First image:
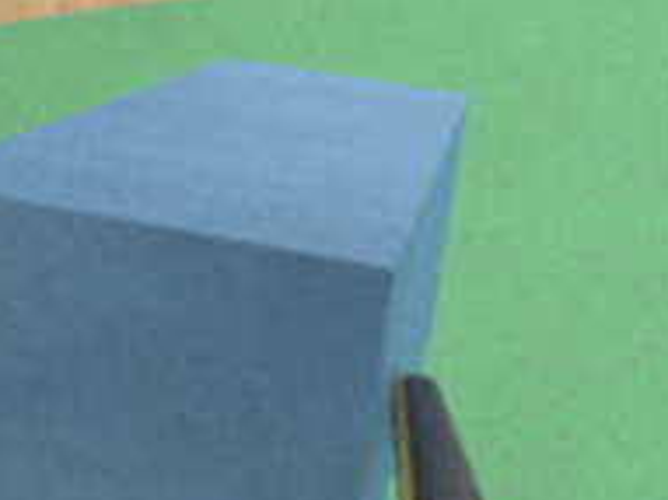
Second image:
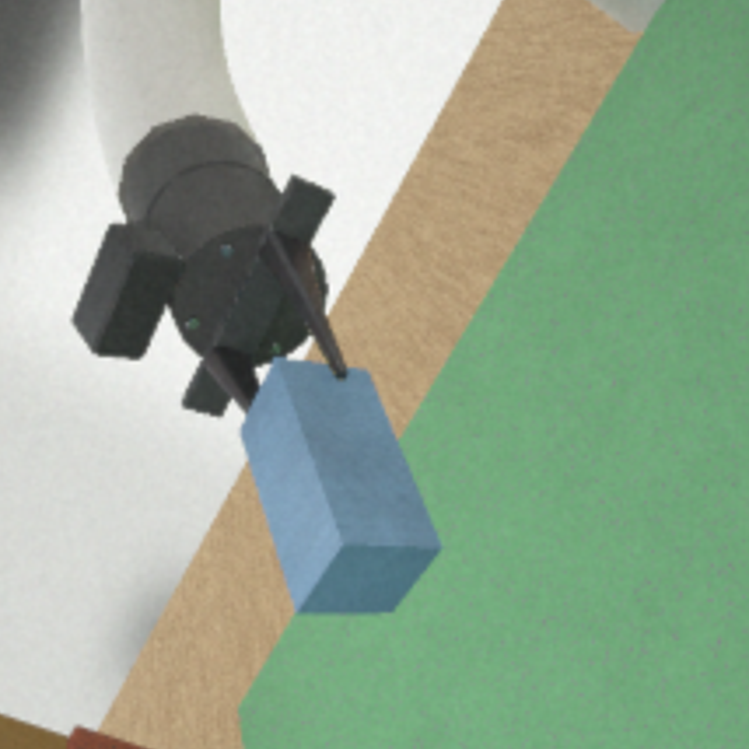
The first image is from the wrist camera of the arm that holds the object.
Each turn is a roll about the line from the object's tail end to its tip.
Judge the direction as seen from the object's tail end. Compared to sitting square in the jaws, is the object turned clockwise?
Yes
